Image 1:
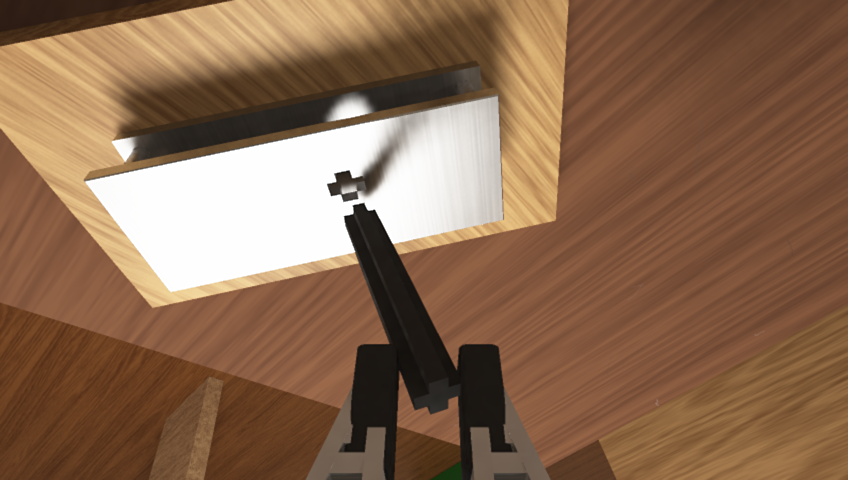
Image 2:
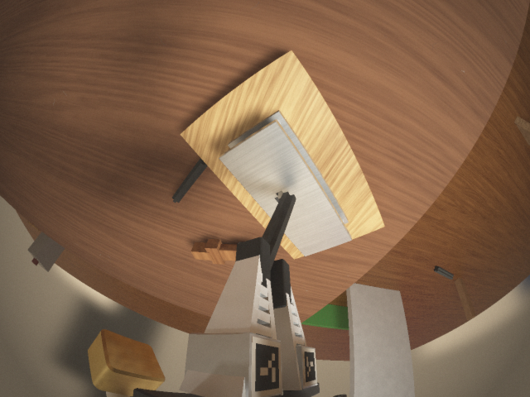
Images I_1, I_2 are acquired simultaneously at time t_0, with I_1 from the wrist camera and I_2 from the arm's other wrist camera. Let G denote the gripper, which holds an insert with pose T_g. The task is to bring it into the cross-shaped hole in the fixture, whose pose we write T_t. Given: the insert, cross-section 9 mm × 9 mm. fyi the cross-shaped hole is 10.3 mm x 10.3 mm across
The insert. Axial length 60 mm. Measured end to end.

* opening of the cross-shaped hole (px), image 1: (346, 186)
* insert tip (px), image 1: (360, 217)
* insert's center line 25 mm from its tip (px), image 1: (384, 272)
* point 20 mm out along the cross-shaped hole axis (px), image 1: (348, 232)
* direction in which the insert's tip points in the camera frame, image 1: [-0.34, -0.55, 0.76]
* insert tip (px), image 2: (288, 198)
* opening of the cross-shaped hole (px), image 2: (282, 197)
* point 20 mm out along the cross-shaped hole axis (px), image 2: (280, 218)
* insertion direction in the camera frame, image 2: [0.14, -0.61, 0.78]
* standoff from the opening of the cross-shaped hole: 7.2 mm
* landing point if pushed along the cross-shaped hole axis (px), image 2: (289, 191)
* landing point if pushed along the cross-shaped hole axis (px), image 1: (358, 202)
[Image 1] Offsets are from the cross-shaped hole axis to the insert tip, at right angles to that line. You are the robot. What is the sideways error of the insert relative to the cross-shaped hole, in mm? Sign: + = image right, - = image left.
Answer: +3.2 mm
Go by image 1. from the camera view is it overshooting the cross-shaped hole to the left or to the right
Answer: to the right
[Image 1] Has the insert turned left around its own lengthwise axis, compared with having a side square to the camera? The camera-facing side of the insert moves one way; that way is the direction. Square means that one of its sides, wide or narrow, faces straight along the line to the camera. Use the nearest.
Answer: no
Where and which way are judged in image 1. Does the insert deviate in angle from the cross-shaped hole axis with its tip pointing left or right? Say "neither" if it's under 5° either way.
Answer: left
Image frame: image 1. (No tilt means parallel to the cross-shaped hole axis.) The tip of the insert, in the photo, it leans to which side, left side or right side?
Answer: left
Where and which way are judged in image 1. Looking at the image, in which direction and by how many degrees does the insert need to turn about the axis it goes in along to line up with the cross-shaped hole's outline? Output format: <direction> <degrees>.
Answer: counterclockwise 8
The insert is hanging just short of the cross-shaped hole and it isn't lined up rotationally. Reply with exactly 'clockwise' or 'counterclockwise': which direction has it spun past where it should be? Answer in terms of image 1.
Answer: clockwise
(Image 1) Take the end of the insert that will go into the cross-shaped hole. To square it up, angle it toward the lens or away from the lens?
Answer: Toward the lens
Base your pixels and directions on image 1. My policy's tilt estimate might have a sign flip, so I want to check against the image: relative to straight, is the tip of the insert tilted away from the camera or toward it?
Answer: The tip is tilted away from the camera.
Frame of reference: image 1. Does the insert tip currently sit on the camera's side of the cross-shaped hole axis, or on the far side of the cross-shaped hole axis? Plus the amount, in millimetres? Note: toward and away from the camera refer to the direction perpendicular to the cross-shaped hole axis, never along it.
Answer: 5.5 mm to the far side
